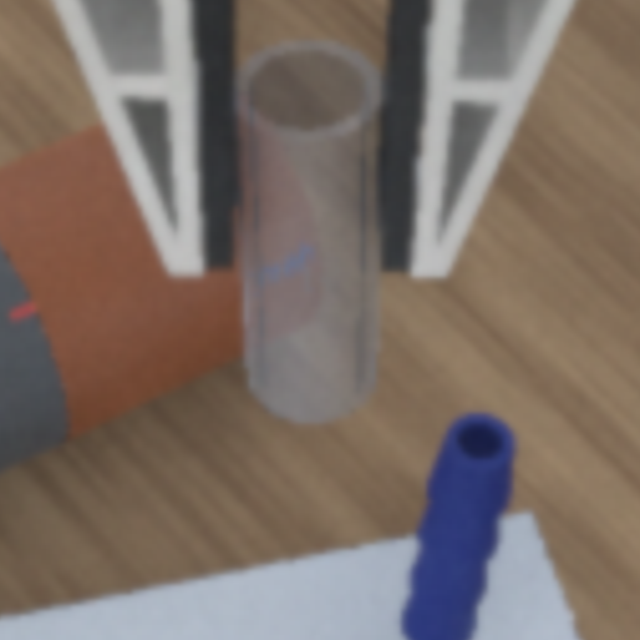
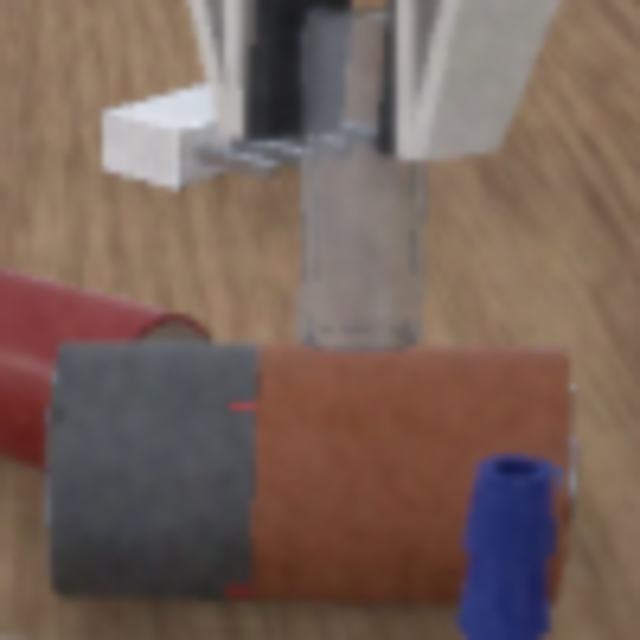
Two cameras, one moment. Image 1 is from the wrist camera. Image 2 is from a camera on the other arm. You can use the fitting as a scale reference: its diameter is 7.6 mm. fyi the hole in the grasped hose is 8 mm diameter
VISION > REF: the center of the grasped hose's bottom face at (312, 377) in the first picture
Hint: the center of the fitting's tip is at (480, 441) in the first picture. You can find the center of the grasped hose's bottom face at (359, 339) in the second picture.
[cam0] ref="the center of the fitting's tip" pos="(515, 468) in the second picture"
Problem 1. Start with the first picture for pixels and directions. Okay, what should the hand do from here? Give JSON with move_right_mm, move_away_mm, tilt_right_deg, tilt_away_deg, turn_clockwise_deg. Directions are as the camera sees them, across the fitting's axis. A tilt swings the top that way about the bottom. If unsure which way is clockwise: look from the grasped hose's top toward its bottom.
{"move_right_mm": 14.4, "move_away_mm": 2.9, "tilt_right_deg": 5, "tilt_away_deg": -5, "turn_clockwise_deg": 0}
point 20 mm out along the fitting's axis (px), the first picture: (519, 274)
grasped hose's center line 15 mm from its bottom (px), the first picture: (310, 227)
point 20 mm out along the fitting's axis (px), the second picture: (532, 229)
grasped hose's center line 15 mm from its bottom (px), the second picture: (365, 158)
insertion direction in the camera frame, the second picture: [0.05, 0.89, 0.45]
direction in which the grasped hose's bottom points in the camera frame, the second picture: [0.04, 0.94, 0.34]
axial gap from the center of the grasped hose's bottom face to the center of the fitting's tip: 8.3 mm
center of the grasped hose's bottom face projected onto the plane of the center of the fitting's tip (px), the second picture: (355, 433)
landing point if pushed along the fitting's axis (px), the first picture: (306, 442)
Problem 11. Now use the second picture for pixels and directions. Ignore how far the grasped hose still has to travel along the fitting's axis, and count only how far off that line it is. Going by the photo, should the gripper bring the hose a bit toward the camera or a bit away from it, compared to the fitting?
A bit toward the camera, 6.7 mm.
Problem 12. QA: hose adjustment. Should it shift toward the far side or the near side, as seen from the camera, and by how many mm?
Near side, 6.7 mm
